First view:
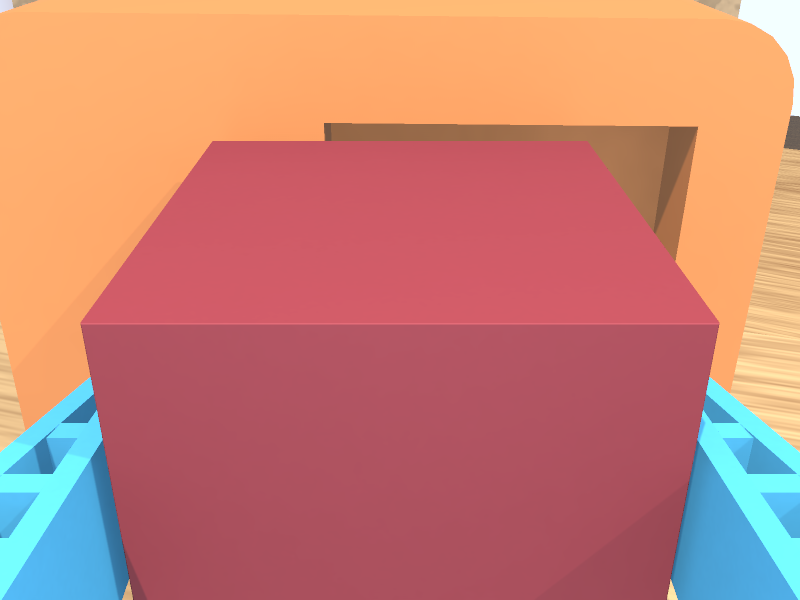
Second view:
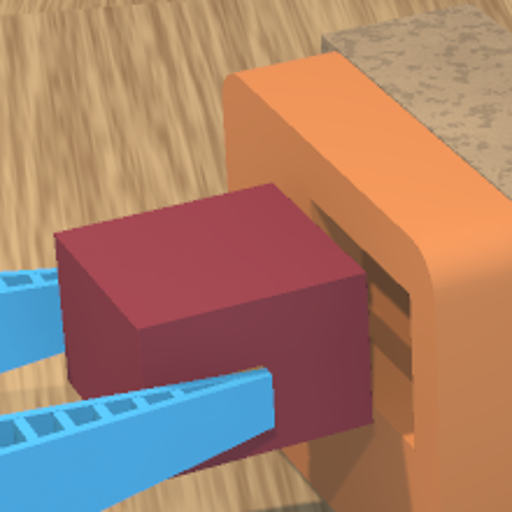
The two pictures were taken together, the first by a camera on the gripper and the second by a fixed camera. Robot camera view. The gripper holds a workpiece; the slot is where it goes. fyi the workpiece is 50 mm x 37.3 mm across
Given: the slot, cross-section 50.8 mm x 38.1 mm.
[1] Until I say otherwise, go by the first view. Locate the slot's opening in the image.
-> (502, 254)

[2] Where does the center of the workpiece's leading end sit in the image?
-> (400, 268)

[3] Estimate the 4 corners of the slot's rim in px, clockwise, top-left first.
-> (323, 122), (698, 126), (657, 368), (331, 365)

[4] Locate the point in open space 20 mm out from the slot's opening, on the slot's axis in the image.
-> (519, 317)

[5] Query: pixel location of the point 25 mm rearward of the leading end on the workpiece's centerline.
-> (400, 356)

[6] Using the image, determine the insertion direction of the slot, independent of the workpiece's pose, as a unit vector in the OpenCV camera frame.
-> [0.00, -0.44, 0.90]

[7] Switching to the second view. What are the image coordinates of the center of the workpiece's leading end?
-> (322, 301)

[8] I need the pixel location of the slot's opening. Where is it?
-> (361, 322)

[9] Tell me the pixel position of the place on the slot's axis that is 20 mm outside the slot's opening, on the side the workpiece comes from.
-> (277, 343)

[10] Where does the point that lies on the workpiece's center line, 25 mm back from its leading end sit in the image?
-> (217, 327)

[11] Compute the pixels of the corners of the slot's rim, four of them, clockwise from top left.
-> (310, 198), (410, 294), (414, 449), (317, 347)

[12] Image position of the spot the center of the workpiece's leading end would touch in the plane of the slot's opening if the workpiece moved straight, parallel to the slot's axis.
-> (333, 298)

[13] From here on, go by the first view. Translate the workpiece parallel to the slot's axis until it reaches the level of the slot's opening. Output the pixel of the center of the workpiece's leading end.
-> (400, 260)

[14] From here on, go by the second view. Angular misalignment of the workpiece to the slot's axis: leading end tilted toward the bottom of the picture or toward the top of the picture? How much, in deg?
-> 0°

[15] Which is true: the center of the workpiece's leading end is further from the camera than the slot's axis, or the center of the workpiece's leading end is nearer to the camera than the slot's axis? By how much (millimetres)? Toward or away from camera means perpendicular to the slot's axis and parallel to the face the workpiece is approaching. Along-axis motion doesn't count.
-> 13.4 mm further

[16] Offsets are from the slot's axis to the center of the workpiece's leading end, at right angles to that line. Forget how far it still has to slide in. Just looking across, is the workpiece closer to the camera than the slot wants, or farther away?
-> farther away

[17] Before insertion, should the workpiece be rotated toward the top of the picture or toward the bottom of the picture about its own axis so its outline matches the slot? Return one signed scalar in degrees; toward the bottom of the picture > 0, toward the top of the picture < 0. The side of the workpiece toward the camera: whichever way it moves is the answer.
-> +1

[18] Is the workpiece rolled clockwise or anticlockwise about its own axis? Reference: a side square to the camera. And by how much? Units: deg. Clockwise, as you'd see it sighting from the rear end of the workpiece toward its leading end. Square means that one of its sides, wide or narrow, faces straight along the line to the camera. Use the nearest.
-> 30° clockwise

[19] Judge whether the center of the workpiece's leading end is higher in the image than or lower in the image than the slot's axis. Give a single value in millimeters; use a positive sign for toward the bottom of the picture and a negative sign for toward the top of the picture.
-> -6.6

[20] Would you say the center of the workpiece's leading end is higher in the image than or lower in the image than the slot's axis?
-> Higher

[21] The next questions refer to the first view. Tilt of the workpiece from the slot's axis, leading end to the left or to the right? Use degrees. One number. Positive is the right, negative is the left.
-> 0
